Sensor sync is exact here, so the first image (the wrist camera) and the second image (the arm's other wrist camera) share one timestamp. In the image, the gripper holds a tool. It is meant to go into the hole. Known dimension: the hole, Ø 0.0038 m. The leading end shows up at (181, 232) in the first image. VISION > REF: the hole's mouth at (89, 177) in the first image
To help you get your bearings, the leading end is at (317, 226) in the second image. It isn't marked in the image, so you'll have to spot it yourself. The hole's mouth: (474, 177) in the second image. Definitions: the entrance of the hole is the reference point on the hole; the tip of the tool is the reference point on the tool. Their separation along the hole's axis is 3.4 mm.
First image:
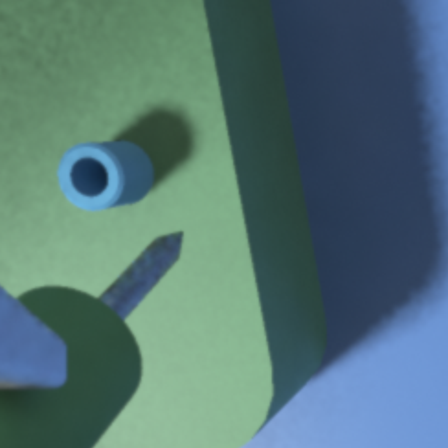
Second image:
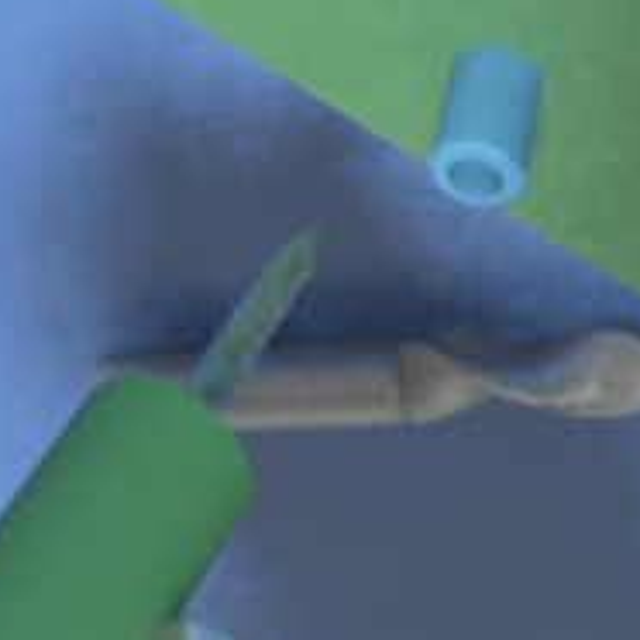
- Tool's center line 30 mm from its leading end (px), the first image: (39, 387)
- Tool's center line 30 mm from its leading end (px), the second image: (123, 514)
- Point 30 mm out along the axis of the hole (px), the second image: (387, 577)
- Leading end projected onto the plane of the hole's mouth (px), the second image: (328, 188)
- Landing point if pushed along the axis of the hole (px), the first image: (192, 229)
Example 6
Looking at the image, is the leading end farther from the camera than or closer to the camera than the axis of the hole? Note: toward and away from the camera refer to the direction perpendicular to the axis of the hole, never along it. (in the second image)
Farther
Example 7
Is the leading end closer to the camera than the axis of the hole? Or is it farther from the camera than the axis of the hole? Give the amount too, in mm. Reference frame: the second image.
Farther, 5.6 mm
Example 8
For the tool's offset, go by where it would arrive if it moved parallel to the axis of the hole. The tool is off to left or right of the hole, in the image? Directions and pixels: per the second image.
Left
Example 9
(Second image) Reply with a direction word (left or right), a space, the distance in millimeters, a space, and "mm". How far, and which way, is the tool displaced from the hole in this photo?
left 9.4 mm
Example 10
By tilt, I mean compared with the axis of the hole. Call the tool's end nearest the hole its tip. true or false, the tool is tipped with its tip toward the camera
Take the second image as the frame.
false
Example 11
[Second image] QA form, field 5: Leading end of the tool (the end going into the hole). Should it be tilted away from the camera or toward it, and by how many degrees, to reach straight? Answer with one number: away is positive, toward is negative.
-13°
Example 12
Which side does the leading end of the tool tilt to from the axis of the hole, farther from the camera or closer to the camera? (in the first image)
Closer
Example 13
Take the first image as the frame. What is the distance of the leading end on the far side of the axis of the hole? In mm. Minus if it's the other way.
-8.6
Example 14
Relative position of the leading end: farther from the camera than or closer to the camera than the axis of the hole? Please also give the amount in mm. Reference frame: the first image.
Closer, 8.6 mm
